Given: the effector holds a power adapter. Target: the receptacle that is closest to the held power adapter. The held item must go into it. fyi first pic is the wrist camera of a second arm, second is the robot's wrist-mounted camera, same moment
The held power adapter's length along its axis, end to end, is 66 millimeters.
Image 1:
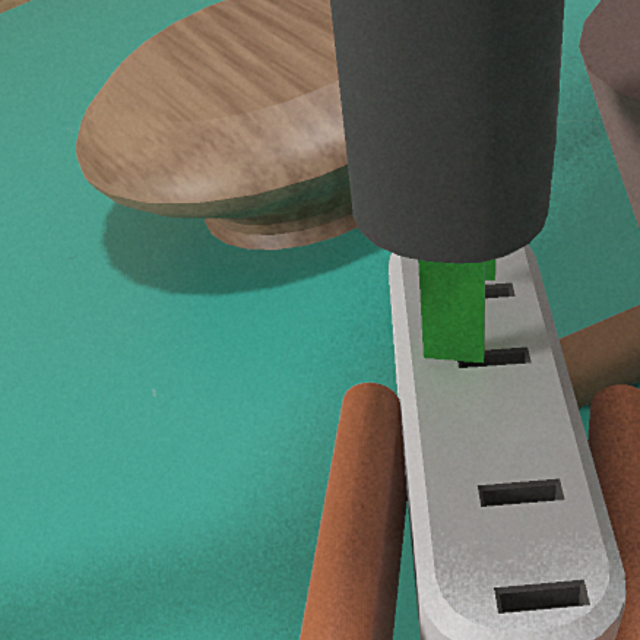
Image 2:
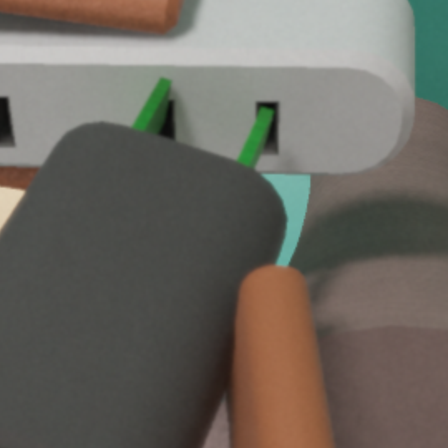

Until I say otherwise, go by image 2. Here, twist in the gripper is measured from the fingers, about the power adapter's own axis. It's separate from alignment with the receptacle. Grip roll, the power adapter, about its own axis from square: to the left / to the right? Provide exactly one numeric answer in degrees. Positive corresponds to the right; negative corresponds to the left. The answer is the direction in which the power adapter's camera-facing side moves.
+6
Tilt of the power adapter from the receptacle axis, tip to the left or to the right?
right
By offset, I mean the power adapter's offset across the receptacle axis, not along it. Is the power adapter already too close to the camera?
Yes
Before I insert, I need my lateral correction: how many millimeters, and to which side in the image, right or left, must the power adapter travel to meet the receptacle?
0.6 mm, right
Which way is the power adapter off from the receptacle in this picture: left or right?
left
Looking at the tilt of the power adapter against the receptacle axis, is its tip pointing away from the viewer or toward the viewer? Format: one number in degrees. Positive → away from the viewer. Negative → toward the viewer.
-1
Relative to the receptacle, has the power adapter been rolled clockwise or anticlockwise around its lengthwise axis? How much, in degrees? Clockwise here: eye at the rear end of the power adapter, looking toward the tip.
12° clockwise
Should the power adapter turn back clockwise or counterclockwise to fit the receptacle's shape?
counterclockwise
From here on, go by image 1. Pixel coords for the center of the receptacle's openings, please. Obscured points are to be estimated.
(486,323)
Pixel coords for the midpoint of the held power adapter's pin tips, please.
(461,316)
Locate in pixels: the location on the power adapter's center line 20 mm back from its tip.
(458,164)
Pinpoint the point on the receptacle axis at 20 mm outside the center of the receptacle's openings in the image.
(485,155)
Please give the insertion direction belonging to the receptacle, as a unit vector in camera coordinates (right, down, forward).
[0.01, 0.76, 0.65]
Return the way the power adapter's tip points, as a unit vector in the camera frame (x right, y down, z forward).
[-0.01, 0.64, 0.77]
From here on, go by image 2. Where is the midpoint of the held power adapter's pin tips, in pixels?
(212,113)
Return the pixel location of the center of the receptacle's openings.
(215,127)
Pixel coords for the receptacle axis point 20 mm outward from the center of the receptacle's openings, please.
(196,224)
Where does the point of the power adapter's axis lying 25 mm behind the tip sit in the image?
(149,234)
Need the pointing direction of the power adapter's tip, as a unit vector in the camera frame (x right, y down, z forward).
[0.36, -0.66, 0.66]
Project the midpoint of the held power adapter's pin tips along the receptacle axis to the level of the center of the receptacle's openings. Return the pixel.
(213,107)
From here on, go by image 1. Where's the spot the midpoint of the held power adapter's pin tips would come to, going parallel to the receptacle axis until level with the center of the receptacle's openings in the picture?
(461,326)
